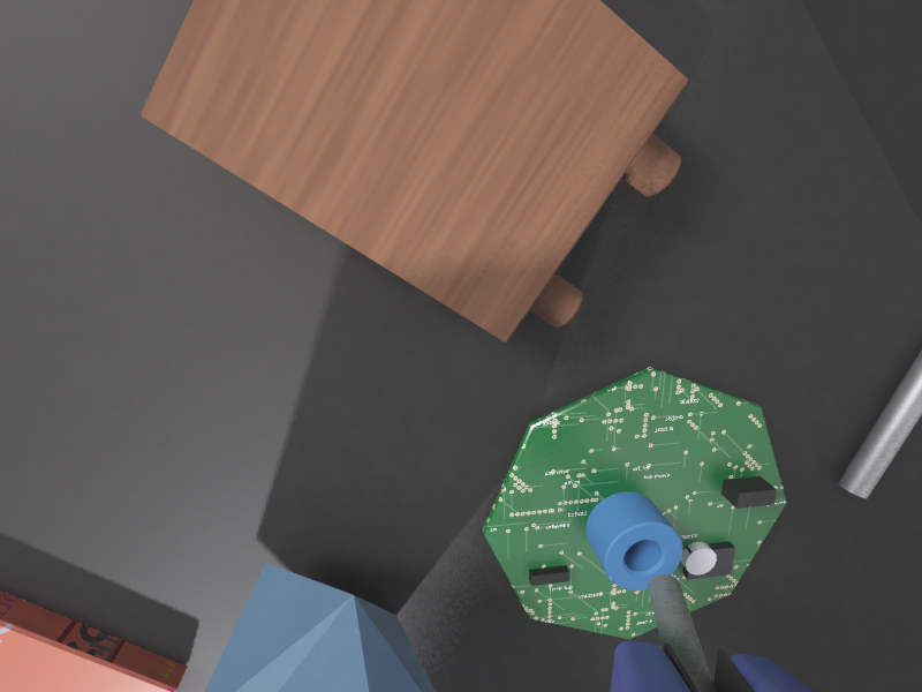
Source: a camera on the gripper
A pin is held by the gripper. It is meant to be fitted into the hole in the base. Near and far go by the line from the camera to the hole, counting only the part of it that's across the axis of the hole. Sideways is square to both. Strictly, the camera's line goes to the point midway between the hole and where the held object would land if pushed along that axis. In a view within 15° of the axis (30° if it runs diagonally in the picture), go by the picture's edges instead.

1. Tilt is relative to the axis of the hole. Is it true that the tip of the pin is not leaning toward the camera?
Yes
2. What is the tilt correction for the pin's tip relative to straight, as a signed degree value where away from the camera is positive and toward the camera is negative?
-10°
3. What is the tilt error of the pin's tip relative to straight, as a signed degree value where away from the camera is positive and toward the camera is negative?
+10°
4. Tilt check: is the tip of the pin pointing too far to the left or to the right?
right
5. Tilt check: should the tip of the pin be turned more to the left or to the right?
left
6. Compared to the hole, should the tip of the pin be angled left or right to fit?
Left.
